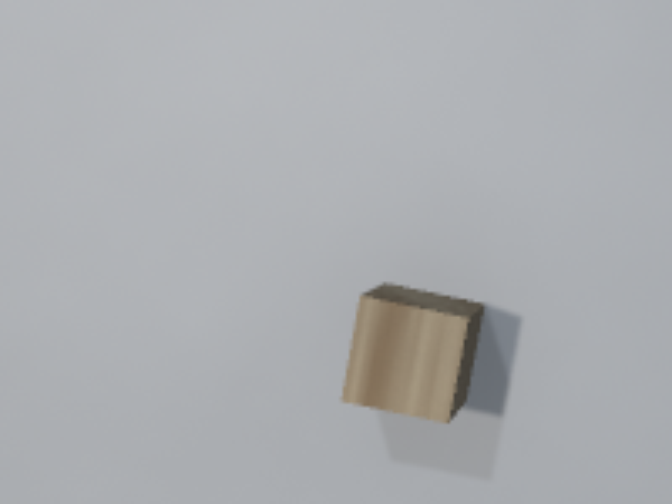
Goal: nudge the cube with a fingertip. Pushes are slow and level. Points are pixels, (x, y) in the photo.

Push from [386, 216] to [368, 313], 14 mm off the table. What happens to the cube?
It slides, and turns counterclockwise by about 30° (seen from above).

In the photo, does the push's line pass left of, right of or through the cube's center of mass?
Left of it

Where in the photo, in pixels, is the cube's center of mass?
[415, 350]
